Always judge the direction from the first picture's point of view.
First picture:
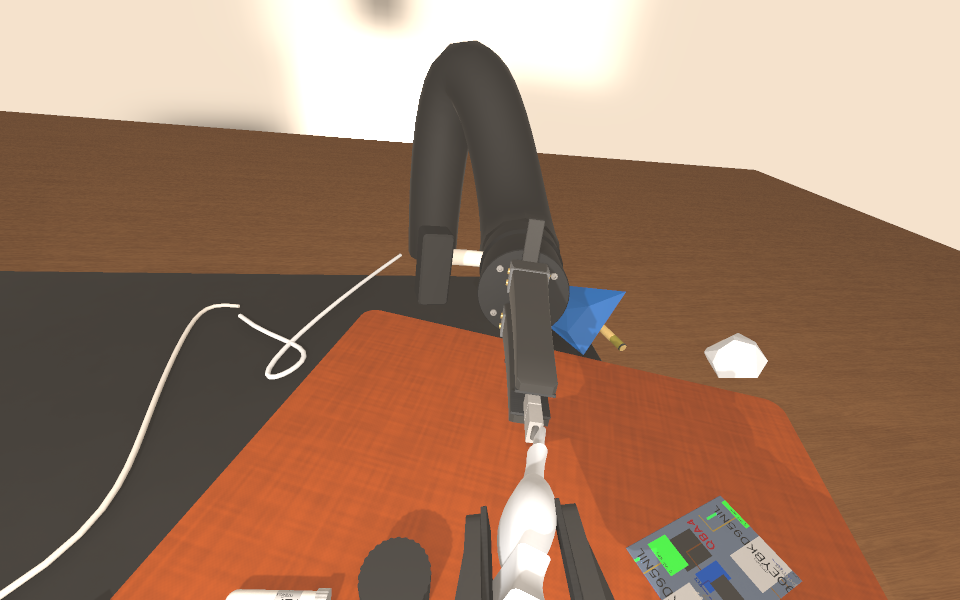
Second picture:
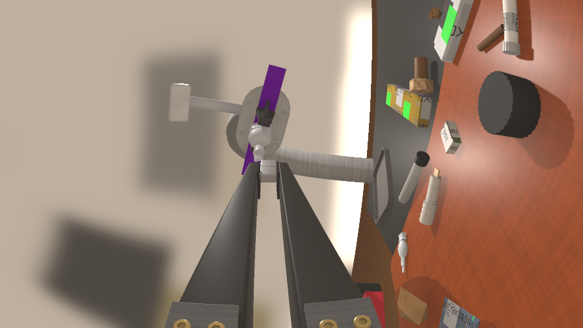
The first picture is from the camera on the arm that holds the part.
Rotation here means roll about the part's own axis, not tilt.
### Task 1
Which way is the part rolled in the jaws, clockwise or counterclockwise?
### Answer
clockwise

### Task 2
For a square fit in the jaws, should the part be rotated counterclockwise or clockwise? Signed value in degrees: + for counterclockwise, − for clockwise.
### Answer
30

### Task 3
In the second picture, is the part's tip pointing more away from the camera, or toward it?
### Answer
toward
